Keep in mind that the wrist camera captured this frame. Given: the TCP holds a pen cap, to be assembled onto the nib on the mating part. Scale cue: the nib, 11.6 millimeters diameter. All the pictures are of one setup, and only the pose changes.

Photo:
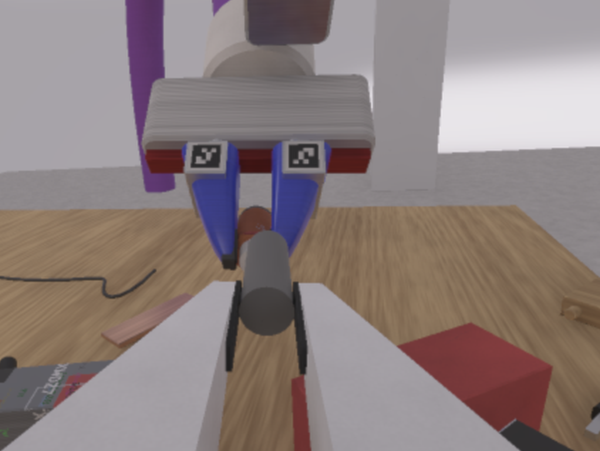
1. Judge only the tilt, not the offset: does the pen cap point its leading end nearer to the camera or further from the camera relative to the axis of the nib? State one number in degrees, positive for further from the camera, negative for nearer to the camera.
0.0

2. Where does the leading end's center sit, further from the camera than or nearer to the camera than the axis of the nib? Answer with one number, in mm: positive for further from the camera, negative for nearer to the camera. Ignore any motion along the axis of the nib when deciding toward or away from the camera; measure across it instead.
-8.8

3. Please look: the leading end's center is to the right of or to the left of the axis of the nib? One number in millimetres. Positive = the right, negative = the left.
5.5
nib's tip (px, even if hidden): (251, 269)

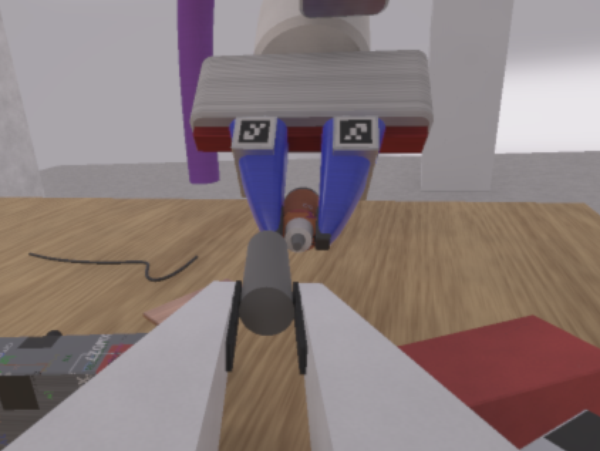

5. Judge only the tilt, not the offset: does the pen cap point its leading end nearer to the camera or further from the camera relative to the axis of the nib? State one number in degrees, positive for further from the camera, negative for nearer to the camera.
1.1

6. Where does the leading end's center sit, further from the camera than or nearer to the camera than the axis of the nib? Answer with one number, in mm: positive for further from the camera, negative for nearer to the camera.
2.6

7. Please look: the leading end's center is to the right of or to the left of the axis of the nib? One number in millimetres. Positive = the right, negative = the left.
-10.6
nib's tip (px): (297, 246)
